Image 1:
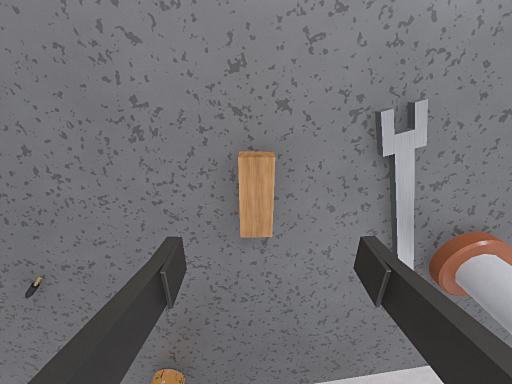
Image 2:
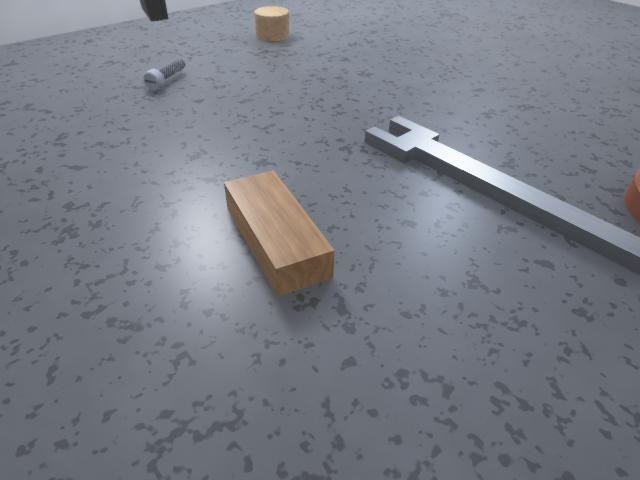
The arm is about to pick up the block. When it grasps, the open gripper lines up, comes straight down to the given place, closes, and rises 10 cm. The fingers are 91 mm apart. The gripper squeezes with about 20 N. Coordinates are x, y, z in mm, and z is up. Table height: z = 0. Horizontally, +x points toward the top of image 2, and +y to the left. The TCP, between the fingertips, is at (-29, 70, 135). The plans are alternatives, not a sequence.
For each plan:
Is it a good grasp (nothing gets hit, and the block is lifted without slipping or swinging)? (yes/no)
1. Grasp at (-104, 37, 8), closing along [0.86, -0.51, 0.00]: no
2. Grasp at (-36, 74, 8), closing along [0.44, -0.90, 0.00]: yes
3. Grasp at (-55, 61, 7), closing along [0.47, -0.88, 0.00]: yes
